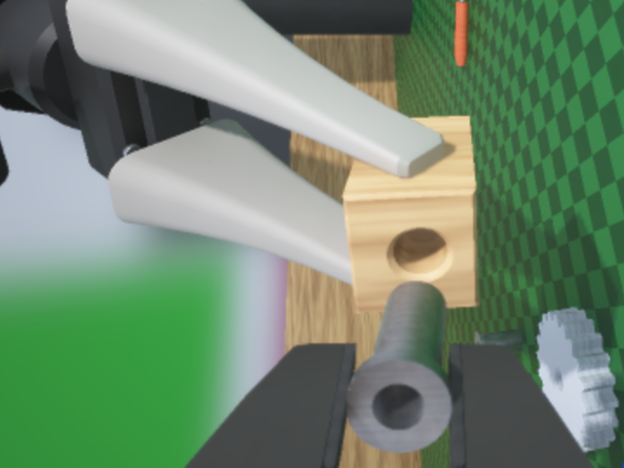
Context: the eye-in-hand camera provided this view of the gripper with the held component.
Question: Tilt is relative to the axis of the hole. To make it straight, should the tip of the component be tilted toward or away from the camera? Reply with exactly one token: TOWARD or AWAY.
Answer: TOWARD

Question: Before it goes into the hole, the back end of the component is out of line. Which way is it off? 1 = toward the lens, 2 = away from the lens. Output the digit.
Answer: 1

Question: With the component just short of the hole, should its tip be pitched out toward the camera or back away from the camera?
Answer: Out toward the camera

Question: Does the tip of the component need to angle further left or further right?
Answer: Further left

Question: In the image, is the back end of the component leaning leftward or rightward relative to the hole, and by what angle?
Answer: Leftward, 4°

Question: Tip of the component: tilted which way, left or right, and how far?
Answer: 4° to the right

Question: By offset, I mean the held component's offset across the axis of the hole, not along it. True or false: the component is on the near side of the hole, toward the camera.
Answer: True
